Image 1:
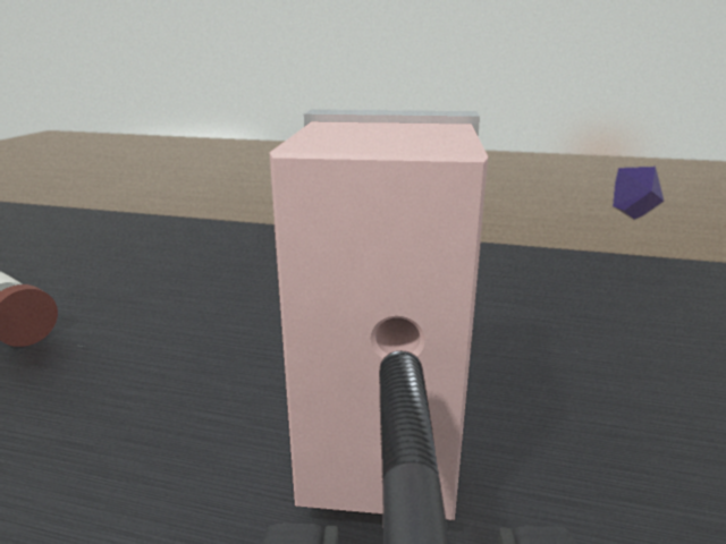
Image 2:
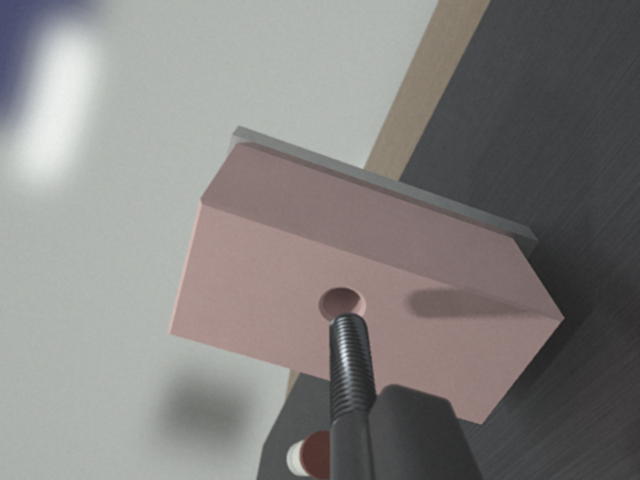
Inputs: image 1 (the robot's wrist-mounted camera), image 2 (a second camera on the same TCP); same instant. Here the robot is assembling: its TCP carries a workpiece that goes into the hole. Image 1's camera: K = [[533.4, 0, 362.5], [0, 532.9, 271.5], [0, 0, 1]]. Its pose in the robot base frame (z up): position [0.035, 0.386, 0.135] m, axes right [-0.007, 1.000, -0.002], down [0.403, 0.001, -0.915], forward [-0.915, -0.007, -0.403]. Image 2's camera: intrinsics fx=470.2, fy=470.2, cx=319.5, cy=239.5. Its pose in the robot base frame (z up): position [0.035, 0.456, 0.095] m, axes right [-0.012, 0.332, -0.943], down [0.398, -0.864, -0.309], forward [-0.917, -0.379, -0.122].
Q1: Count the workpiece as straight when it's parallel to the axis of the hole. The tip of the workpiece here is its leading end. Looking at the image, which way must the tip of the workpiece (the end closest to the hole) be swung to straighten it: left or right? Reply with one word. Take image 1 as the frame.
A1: right

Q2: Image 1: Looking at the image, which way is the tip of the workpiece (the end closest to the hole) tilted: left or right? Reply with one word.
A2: left

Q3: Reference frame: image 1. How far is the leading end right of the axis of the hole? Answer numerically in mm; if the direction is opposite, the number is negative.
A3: 1.3

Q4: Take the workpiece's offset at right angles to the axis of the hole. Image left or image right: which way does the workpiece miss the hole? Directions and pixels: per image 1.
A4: Image right

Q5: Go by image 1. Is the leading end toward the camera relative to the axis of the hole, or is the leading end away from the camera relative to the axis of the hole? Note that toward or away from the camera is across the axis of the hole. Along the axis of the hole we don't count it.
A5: Away
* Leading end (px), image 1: [400, 368]
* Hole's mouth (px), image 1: [397, 339]
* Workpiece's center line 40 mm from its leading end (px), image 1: [413, 513]
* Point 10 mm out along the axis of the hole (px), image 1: [395, 362]
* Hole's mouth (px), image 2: [342, 306]
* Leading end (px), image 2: [348, 327]
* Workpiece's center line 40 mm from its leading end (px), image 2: [357, 456]
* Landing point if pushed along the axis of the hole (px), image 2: [348, 303]
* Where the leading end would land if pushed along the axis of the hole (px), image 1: [402, 344]
